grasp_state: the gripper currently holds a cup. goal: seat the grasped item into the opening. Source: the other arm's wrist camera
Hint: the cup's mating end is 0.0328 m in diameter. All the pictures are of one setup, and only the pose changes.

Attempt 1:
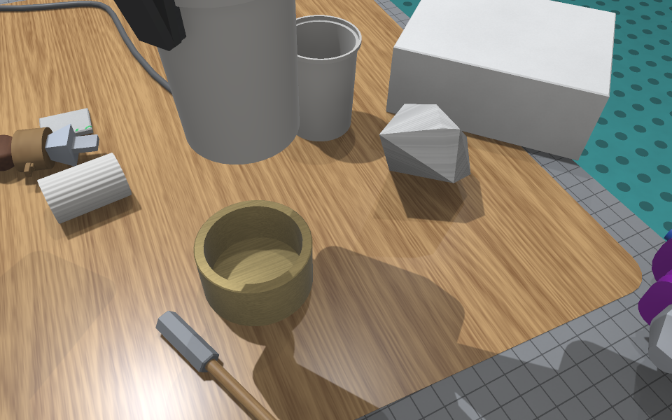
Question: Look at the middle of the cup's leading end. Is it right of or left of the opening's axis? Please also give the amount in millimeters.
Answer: right, 1.8 mm
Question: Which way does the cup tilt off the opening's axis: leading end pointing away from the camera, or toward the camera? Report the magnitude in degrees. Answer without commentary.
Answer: away, 1°
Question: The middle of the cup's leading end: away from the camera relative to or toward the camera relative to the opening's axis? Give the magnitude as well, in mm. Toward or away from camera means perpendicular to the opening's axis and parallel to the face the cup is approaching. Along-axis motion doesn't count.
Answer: toward, 1.4 mm
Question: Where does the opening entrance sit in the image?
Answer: (253, 242)
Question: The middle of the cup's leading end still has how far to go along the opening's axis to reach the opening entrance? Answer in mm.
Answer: 56.5 mm

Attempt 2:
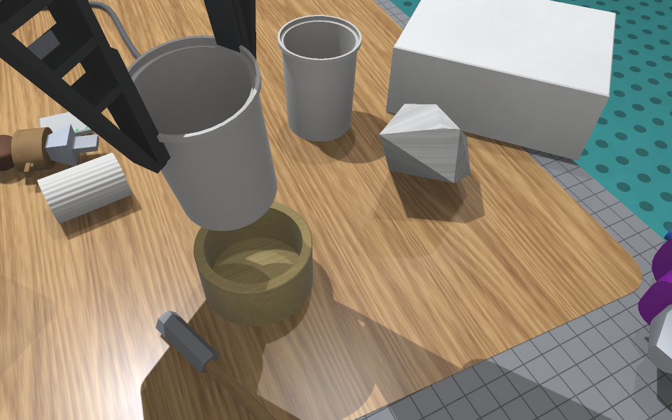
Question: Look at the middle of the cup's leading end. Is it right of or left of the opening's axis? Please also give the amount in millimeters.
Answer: left, 5.4 mm
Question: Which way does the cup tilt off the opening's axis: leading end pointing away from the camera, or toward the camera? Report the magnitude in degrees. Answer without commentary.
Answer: away, 7°
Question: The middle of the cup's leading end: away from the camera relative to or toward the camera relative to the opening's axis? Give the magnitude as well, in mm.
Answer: away, 5.3 mm
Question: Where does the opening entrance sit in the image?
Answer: (253, 242)
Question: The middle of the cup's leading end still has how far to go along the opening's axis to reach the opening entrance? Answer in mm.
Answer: 23.9 mm

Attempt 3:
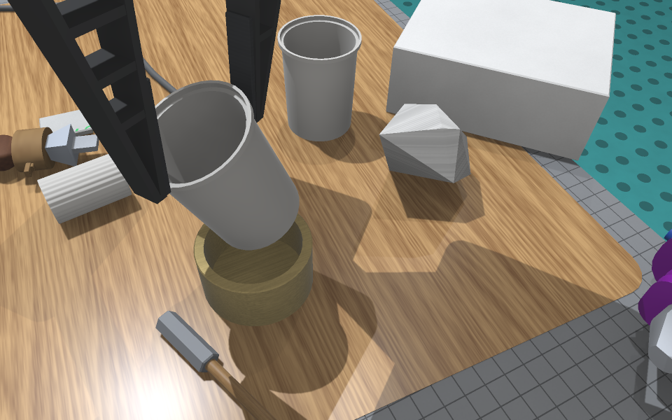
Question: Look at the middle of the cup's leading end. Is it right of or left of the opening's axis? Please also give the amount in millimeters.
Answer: right, 3.0 mm
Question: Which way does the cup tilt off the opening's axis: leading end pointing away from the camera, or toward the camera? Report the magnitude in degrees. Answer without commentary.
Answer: away, 9°
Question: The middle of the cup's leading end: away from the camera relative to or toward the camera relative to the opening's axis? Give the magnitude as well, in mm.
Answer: away, 8.7 mm
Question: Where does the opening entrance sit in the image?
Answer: (253, 242)
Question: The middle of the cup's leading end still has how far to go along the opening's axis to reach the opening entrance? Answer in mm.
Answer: 8.2 mm

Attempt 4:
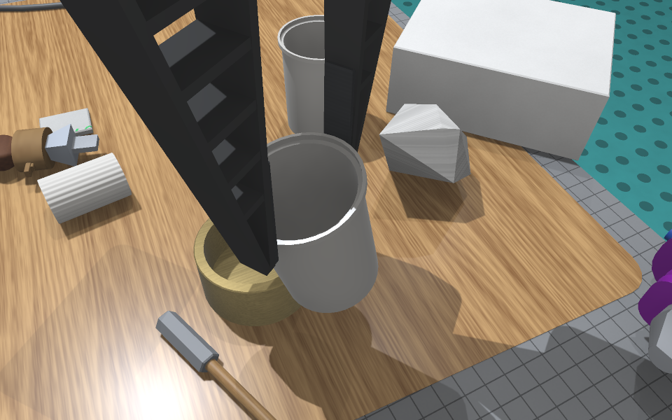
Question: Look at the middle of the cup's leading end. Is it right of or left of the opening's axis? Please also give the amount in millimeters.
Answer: right, 26.9 mm
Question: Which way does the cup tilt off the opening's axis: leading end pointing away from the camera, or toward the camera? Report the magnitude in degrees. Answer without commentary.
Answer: away, 6°
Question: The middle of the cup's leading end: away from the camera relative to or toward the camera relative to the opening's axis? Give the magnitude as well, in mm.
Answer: toward, 17.0 mm
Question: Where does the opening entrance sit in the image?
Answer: (253, 242)
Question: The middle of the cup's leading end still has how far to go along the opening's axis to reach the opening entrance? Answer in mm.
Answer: 4.1 mm

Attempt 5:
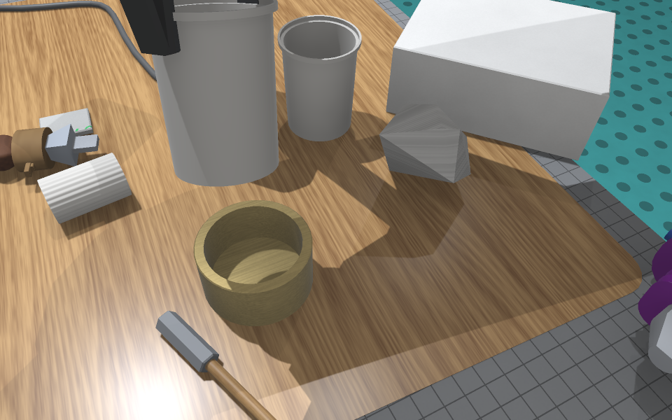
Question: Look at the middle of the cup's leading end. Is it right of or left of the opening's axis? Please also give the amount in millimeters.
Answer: left, 4.5 mm
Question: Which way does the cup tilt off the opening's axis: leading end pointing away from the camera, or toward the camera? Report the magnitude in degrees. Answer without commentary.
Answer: toward, 21°
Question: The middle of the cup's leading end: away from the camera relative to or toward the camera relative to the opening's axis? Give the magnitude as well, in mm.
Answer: away, 3.8 mm
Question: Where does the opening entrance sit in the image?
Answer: (253, 242)
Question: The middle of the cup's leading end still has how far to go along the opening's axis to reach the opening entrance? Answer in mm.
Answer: 36.7 mm

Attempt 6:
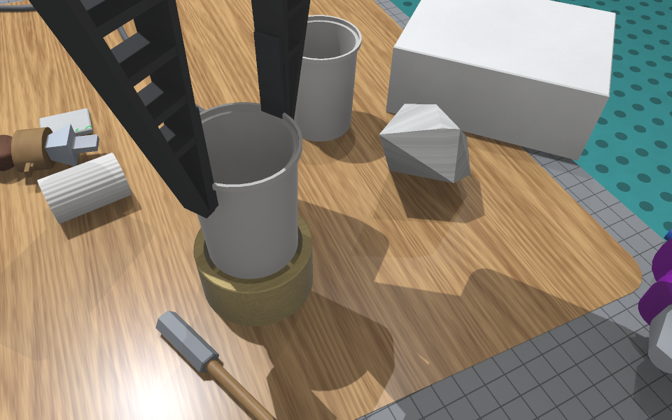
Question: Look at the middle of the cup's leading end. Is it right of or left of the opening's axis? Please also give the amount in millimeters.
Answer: 0.0 mm
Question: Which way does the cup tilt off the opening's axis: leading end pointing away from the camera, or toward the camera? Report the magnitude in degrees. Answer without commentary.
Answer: 0°
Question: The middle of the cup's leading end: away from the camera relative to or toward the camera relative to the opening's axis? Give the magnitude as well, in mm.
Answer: 0.0 mm
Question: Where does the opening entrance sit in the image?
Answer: (253, 242)
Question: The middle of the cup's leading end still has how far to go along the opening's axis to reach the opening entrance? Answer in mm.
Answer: 0.5 mm
